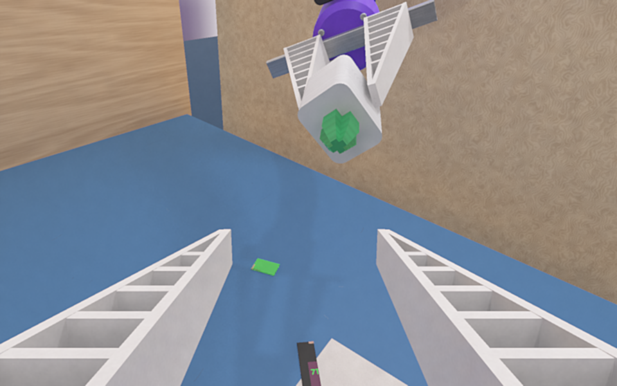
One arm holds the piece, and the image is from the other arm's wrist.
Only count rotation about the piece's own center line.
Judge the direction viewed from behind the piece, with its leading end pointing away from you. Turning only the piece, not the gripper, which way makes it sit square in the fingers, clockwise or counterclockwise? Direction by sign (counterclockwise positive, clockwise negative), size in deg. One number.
16.7

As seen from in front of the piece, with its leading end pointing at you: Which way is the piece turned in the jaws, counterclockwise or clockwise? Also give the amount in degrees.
Counterclockwise, 16.7°
